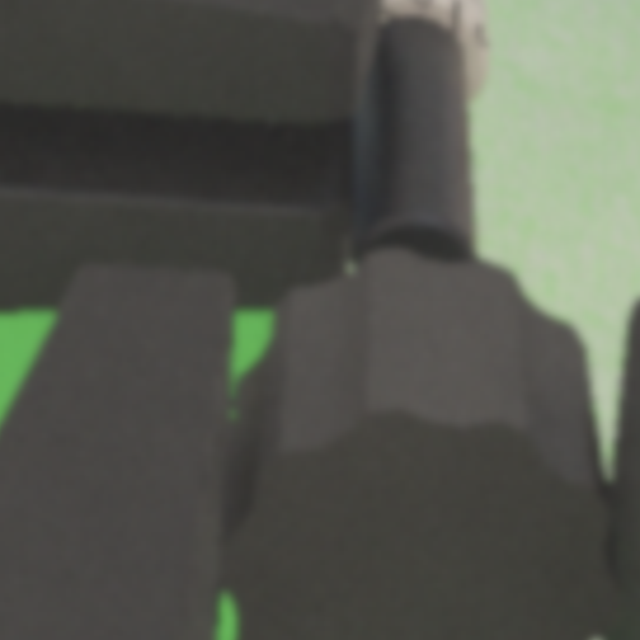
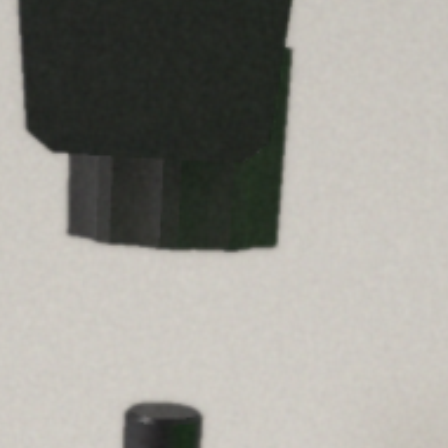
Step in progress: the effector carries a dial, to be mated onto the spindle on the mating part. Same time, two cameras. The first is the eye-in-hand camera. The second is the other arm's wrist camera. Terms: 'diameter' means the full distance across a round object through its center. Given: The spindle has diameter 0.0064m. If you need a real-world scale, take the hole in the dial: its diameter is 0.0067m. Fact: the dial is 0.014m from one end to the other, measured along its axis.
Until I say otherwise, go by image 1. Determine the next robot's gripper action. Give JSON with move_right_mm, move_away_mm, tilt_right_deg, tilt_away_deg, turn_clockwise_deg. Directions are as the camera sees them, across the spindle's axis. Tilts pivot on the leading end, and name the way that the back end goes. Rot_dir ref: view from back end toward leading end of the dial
{"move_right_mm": 0.0, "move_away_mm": 0.0, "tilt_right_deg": 0, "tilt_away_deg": 0, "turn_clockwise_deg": 0}
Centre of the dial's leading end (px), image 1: [416, 411]
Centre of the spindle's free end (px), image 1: [415, 274]
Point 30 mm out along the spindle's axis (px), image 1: [419, 624]
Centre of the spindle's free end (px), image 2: [163, 410]
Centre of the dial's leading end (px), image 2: [172, 237]
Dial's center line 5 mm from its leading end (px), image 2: [176, 169]
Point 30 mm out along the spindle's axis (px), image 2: [184, 3]
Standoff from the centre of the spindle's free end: 13.5 mm
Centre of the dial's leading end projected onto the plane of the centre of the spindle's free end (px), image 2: [163, 410]
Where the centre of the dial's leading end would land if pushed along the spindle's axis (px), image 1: [415, 274]
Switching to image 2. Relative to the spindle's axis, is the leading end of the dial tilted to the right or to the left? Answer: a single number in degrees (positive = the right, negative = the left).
0
